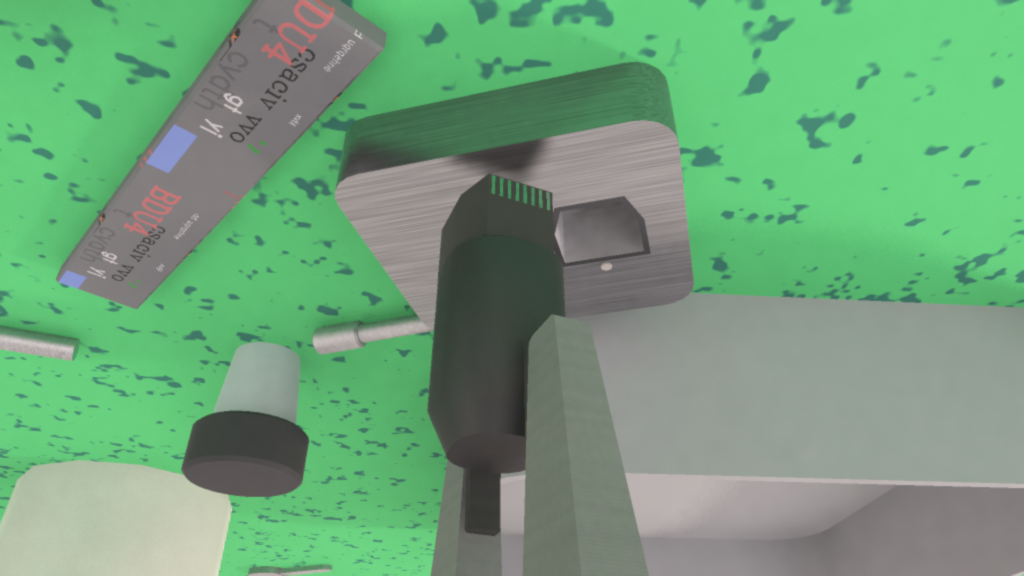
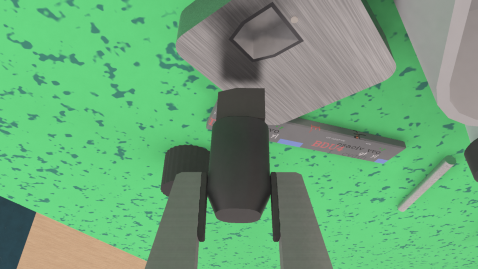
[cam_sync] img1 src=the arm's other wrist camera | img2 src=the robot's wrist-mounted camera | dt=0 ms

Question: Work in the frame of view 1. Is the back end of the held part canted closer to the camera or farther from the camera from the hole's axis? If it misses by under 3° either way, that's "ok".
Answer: ok

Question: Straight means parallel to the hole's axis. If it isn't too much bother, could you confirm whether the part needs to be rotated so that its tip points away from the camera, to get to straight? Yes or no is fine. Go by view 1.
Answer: No

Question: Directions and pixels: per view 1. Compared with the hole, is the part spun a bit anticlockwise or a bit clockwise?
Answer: clockwise

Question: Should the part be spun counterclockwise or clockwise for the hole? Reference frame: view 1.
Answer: Counterclockwise

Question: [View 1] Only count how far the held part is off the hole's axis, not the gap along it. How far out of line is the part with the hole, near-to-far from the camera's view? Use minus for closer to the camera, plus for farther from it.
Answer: -15.5 mm

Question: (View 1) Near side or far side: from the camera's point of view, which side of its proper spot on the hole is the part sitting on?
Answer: Near side
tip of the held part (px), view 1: (501, 212)
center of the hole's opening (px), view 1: (597, 232)
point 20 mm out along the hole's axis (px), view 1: (605, 331)
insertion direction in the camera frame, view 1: [0.00, -0.83, 0.56]
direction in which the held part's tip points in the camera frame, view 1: [0.01, -0.81, 0.59]
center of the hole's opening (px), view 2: (263, 37)
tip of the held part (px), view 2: (241, 101)
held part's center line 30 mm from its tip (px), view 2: (238, 184)
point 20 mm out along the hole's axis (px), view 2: (267, 89)
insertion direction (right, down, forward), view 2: [0.00, -0.83, 0.56]
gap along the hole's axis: 7.2 mm
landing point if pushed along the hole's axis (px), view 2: (241, 85)
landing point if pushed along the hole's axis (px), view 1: (502, 177)

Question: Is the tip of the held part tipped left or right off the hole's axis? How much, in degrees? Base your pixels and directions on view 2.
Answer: right, 1°

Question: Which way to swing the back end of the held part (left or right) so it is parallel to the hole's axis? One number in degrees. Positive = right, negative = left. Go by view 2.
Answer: 1
